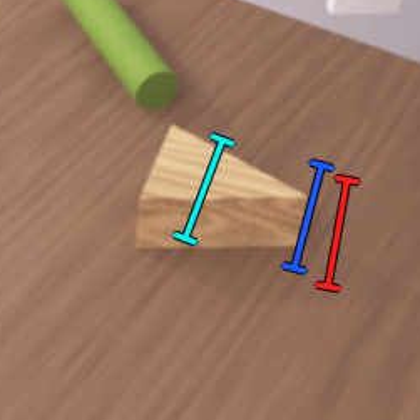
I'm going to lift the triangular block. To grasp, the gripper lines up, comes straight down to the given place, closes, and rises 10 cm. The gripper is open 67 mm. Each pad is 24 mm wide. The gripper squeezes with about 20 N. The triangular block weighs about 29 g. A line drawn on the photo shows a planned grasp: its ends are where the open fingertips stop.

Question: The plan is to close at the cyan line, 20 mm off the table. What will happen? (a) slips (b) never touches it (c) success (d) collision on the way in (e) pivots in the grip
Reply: c
